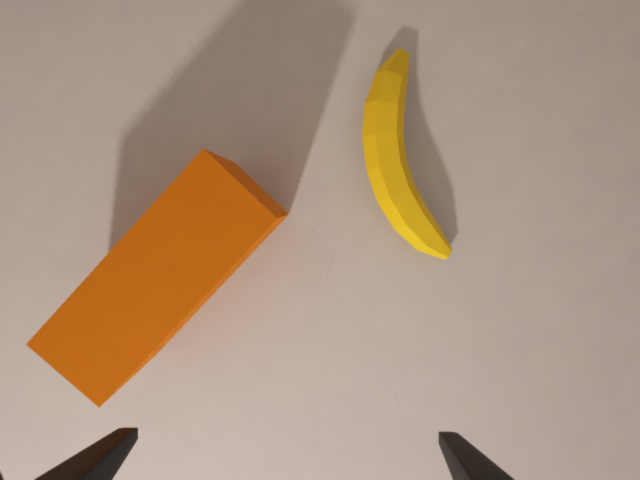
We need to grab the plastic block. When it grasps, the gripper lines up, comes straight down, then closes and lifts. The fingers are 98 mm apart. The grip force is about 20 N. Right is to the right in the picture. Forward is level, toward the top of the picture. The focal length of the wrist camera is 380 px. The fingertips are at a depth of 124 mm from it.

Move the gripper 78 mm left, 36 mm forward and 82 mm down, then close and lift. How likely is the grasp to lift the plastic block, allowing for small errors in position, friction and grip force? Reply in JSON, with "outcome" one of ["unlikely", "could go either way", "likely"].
{"outcome": "unlikely"}

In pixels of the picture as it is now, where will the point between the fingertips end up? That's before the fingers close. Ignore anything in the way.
(154, 277)

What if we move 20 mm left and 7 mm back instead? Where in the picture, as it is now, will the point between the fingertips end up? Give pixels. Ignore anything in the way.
(226, 455)

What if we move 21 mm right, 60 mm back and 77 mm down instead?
(339, 452)

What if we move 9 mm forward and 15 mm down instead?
(291, 385)

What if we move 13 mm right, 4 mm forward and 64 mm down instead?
(326, 347)

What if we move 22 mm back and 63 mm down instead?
(299, 400)
